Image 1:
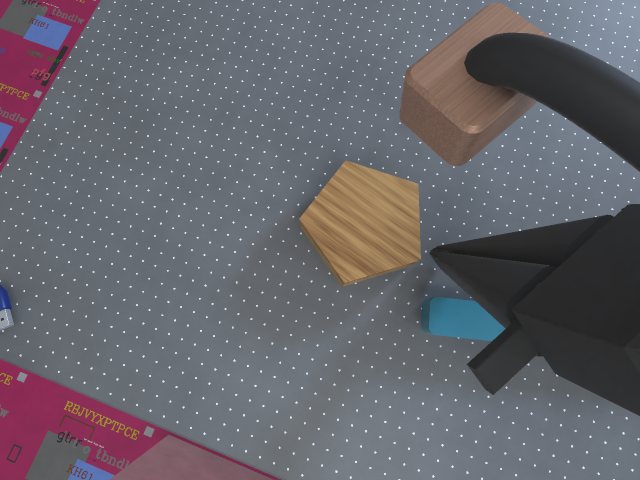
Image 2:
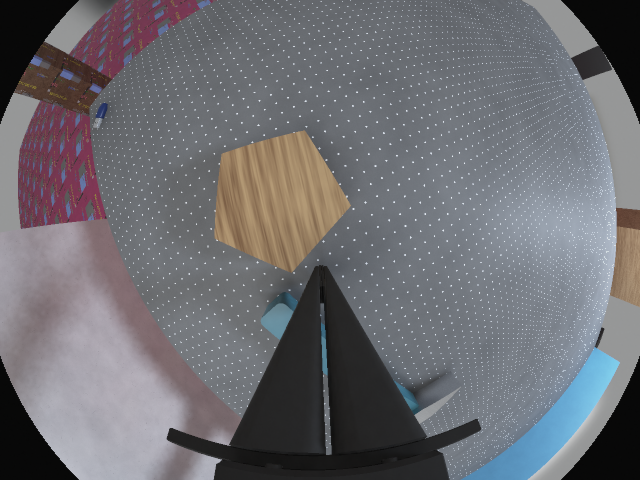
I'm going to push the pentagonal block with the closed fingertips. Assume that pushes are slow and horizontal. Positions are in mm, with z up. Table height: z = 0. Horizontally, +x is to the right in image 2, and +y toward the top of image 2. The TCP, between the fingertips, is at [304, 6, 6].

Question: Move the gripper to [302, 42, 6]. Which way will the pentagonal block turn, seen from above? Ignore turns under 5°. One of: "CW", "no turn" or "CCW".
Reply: CCW

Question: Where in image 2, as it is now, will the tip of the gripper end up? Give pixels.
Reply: [317, 221]

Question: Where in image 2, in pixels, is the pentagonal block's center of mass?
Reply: [277, 200]
